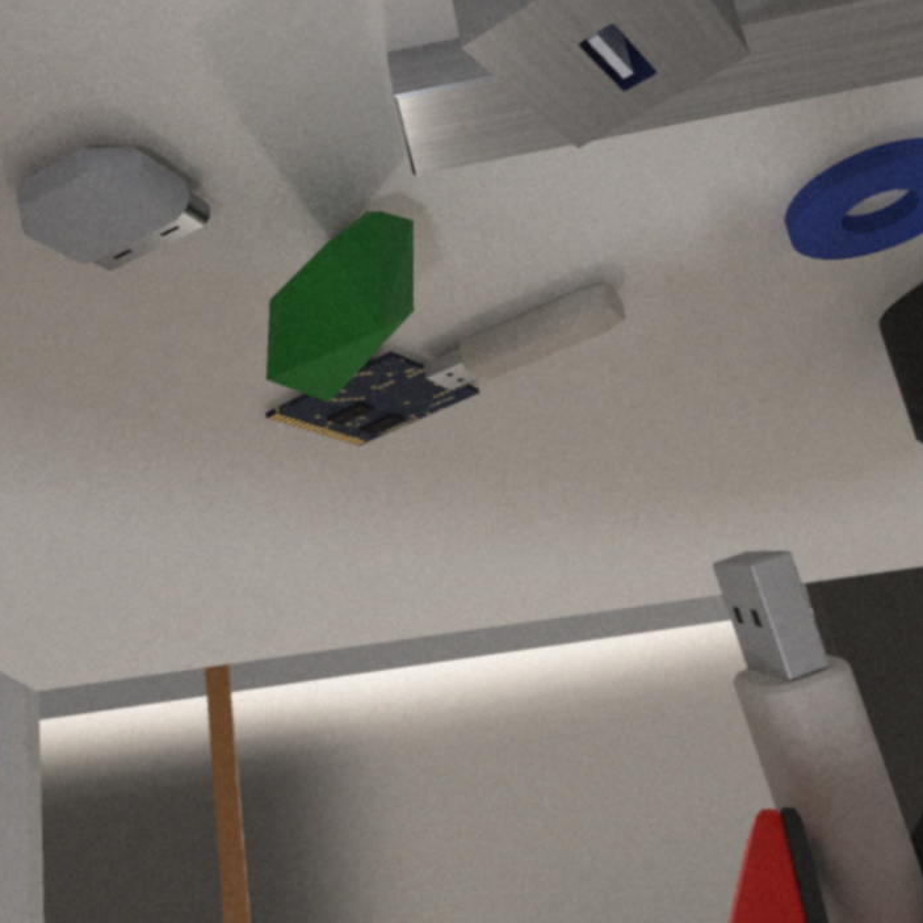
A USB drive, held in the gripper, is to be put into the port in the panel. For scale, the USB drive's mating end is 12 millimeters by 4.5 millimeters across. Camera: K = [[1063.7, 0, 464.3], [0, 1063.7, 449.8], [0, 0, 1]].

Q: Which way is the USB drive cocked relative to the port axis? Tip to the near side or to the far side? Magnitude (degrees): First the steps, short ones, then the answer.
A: If it were straight, the USB drive would be seen about 78° from end-on
It's seen about 96° from end-on
Its back end leans 96 - 78 = 18° to the far side, so its tip points to the near side
Final answer: Near side, 18°
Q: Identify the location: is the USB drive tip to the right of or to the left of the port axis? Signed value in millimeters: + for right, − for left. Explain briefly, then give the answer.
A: Tip at [748, 557], port at [618, 58]
Gap along the axis ≈ 64.7 mm
Pushed straight in, it lands at [618, 59]
Its miss has a component of 0.6 px left
Scale that way ≈ 8.26 px/mm
Offset = 0.6 / 8.26 = 0.1 mm
Final answer: -0.1
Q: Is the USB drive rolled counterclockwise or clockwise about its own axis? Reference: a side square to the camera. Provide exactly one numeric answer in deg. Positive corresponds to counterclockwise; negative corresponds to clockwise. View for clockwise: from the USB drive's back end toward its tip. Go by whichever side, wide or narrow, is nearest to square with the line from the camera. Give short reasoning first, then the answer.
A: Across its tip, its midline runs from [728, 563] to [768, 550]
Square to the camera, that would run from [727, 563] to [770, 550]
So it's rolled about 19° clockwise
Final answer: -19
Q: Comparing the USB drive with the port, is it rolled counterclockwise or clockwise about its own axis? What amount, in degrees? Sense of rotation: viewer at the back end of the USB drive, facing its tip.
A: Clockwise, 37°
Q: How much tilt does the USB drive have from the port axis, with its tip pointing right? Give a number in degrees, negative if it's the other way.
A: -4
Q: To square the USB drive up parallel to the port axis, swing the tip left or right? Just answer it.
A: Right
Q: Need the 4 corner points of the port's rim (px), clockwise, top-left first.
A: [576, 44], [613, 22], [658, 72], [623, 92]
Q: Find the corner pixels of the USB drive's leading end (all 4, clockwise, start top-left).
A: [710, 563], [748, 550], [791, 550], [749, 564]
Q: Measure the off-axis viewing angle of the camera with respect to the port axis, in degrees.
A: 52°
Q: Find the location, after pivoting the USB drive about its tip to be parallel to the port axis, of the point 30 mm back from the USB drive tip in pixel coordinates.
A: [829, 863]
